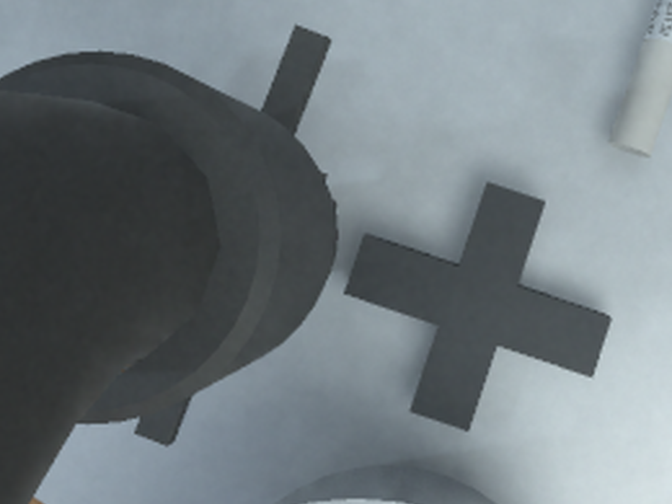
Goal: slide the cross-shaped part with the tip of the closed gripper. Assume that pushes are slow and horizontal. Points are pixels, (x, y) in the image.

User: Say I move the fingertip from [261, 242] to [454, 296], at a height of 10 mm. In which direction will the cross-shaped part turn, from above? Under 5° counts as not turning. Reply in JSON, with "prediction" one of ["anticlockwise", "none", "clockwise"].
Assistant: {"prediction": "none"}
